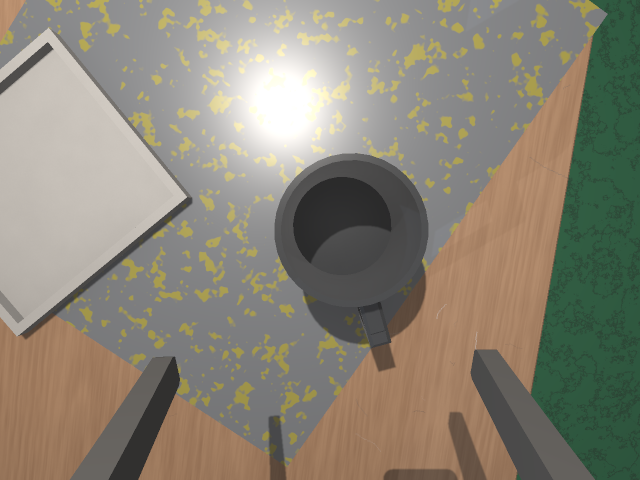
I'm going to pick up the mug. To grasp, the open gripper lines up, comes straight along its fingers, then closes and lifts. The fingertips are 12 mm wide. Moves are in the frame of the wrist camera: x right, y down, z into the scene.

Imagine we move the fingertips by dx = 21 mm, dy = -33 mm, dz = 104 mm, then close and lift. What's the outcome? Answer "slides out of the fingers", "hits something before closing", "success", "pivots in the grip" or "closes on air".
success
